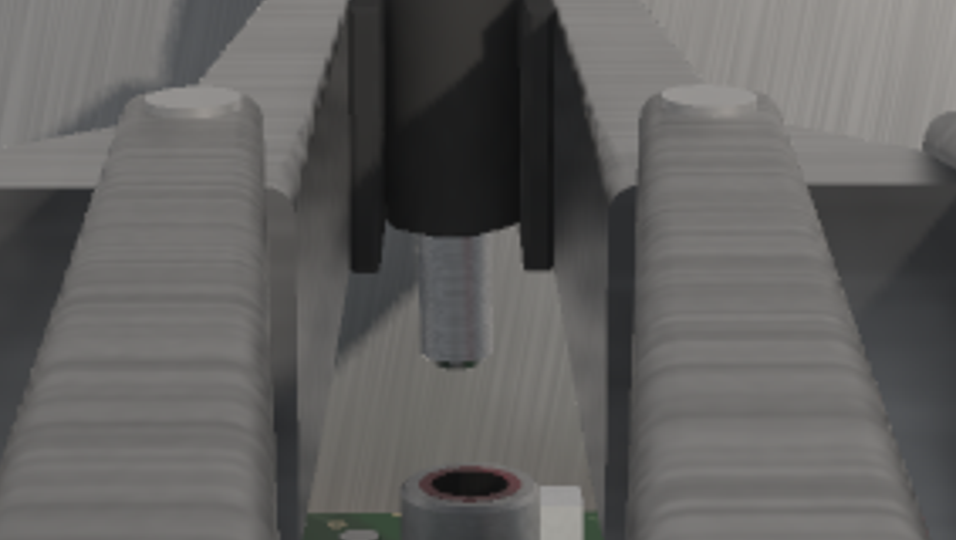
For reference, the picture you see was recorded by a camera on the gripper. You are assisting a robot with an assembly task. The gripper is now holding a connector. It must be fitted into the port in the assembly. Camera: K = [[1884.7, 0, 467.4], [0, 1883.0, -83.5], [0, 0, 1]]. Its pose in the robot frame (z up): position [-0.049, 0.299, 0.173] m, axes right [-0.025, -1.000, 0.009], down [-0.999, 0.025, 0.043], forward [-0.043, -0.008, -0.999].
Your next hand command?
Tilt the connector's rear end 2.1° to the far side, pivoting on its tip. Shift the connector 1.0 mm right and 3.3 mm to the near side. Then push it straight in.
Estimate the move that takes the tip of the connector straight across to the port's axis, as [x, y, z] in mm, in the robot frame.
[0.0, -1.0, 3.3]
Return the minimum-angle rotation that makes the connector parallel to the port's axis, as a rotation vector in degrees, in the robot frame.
[0, 2, -1]
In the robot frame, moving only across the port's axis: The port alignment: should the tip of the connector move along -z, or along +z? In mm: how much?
3.3 mm +z
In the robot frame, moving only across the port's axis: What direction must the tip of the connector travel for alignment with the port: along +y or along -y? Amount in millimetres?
1.0 mm -y
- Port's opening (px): (470, 484)
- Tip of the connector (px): (457, 361)
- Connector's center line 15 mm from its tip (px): (453, 166)
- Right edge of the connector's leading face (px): (482, 360)
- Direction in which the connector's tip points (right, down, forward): [0.02, 1.00, 0.08]
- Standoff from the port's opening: 8.3 mm
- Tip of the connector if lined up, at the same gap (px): (470, 373)
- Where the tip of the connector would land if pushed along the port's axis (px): (457, 469)
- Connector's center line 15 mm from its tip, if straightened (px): (456, 164)
